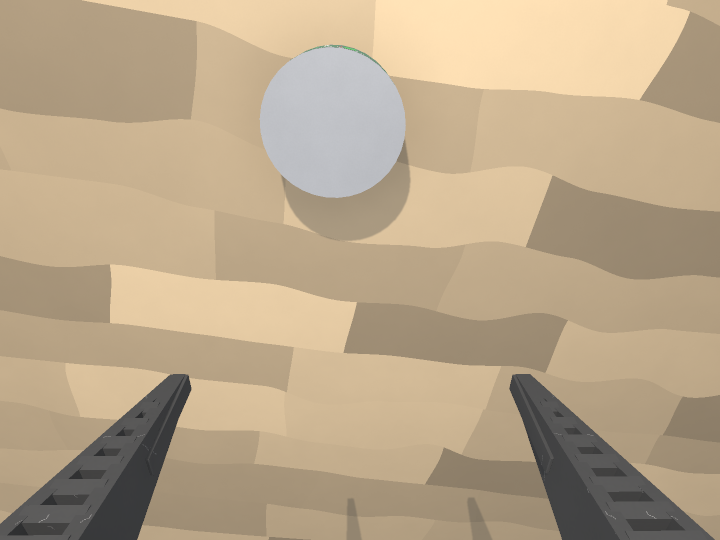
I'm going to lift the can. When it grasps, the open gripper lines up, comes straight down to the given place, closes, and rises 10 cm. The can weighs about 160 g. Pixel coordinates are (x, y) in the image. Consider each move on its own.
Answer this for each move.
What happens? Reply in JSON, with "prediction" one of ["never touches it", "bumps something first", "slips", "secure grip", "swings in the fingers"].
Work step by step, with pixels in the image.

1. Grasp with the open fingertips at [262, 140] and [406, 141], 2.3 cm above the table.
Way in: clear.
The fingers overlap it by 1.2 cm from their tips.
Width at the pads: 8.2 cm
Once gripped, the pads press on it about 10° from head-on.
Weight: about 160 g
Center of mass: [334, 122], 1.0 cm horizontally from the middle of where it's gripped
The pads can hold that.
Answer: {"prediction": "secure grip"}

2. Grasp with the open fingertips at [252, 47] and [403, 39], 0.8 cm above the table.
Way in: clear.
The fingers overlap it by 2.7 cm from their tips.
They meet a corner or a slope.
That's too steep for friction to hold.
Answer: {"prediction": "slips"}

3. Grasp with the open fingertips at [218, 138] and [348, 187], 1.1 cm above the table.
Way in: a finger hits the can at [350, 195].
Answer: {"prediction": "bumps something first"}
